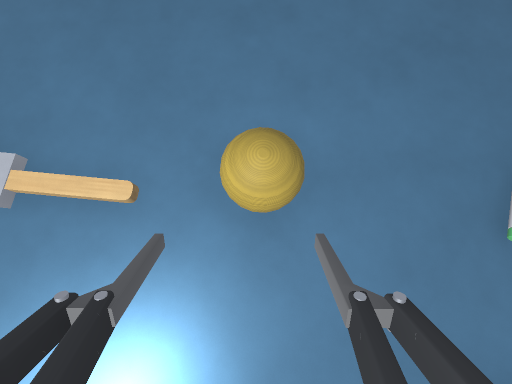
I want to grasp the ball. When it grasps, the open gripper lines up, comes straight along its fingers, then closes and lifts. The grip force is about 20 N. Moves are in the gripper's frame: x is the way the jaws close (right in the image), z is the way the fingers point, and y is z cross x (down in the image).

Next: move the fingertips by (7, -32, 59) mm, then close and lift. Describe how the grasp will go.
It's held firmly, and lifts cleanly.

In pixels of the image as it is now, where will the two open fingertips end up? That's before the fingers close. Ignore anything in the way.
(194, 162) and (310, 162)
